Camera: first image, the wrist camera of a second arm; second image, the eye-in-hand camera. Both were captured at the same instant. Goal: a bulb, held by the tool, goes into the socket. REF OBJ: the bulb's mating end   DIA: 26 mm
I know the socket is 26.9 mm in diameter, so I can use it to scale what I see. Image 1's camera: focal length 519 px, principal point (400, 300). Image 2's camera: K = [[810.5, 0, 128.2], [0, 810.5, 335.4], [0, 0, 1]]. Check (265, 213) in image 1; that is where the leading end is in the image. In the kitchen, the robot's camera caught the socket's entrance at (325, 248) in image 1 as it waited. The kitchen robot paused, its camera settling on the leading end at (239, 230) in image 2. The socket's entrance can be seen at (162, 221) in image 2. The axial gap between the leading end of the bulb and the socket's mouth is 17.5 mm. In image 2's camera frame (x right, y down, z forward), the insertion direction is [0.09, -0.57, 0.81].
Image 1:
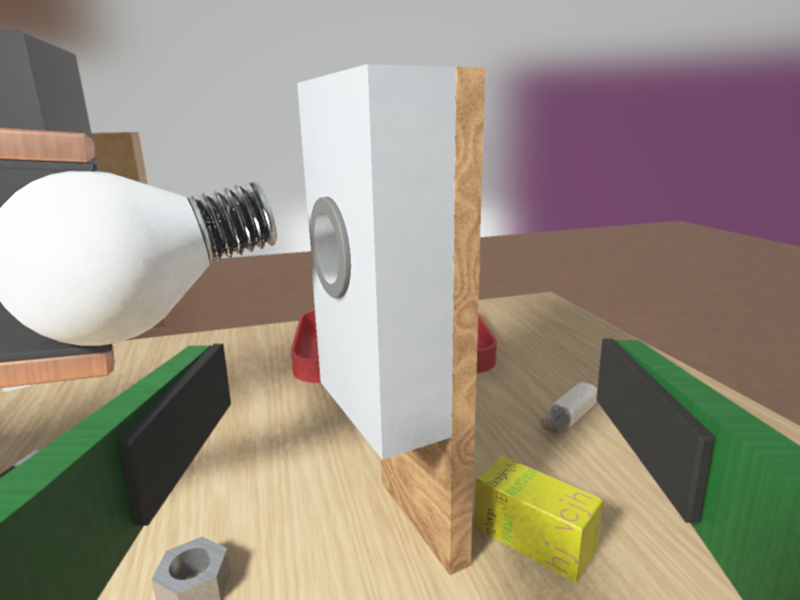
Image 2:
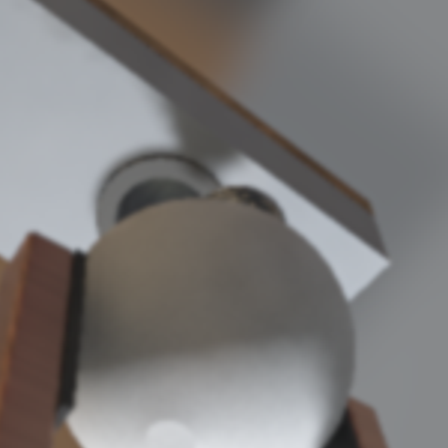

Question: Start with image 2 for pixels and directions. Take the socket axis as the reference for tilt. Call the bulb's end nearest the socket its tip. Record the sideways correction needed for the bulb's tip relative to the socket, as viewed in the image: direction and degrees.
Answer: Left, 9°
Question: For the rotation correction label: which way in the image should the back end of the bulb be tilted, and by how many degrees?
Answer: Right, 9°
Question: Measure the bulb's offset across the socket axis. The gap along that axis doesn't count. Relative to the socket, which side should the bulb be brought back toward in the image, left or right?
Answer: Left
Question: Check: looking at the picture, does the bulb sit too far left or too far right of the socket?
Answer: Too far right
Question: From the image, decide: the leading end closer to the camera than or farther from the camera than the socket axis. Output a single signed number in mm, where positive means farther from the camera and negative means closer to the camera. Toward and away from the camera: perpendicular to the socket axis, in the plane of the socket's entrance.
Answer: -7
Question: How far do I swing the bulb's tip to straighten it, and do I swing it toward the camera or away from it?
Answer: 4°, toward the camera
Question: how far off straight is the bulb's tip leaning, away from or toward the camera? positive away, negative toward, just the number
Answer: +4°
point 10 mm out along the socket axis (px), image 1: (300, 251)
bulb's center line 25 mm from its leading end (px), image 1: (199, 231)
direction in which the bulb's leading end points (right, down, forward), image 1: [0.86, -0.33, 0.39]
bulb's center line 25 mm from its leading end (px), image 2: (225, 272)
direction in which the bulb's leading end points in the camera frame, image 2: [0.24, -0.50, 0.83]
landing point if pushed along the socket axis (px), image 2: (238, 200)
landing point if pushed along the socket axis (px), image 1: (308, 209)
